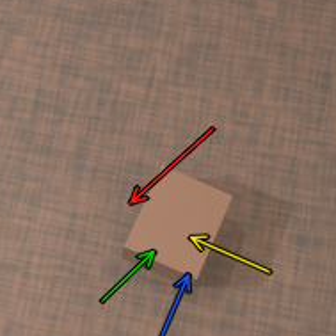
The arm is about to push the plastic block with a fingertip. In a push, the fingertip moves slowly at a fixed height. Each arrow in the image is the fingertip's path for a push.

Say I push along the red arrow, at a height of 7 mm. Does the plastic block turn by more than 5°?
Yes.
